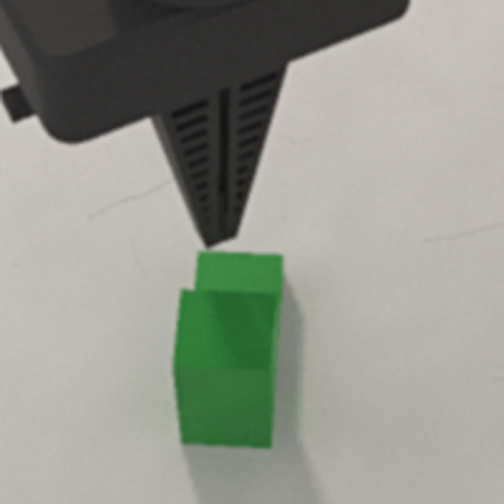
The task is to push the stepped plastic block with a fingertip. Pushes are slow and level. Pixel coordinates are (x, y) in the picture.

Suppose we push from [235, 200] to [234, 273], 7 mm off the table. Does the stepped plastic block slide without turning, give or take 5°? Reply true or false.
true

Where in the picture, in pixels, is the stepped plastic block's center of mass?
[229, 357]

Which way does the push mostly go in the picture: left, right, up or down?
down
